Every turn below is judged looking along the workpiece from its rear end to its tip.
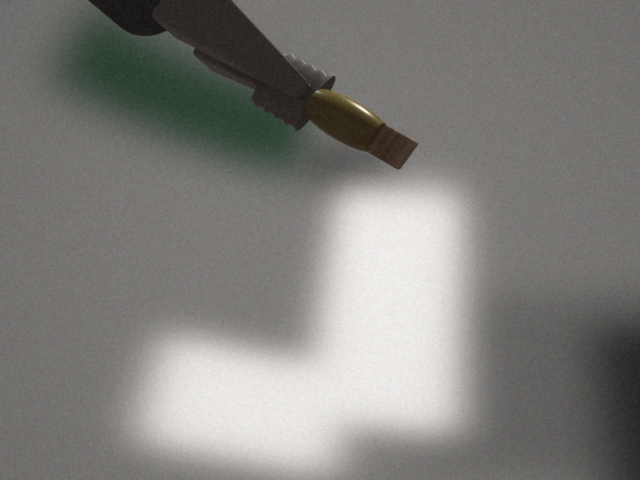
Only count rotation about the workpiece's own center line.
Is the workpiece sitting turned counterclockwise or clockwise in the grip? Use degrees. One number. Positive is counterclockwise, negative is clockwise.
5.2
